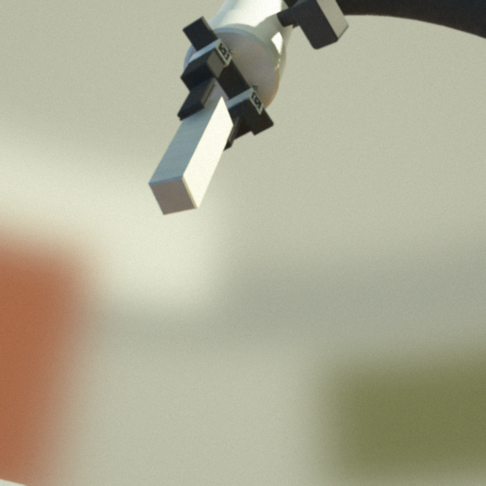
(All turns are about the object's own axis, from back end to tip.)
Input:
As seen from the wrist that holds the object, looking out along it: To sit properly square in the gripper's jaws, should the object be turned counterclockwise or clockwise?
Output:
Clockwise

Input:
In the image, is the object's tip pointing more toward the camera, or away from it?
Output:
Toward
